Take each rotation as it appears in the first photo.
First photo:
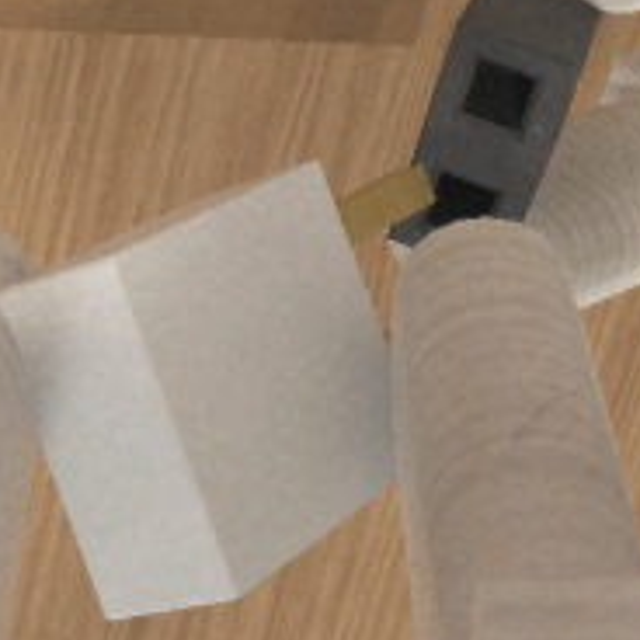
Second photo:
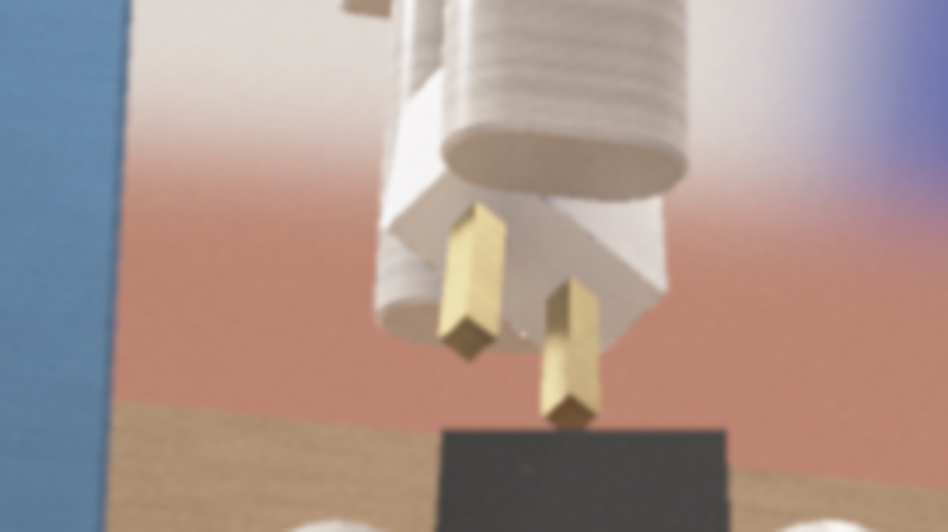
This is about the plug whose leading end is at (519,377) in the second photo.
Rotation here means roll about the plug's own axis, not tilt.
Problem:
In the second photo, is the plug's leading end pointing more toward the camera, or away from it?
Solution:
Toward
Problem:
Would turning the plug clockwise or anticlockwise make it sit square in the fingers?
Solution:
Clockwise
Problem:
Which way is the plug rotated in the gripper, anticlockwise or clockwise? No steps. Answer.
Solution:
Anticlockwise
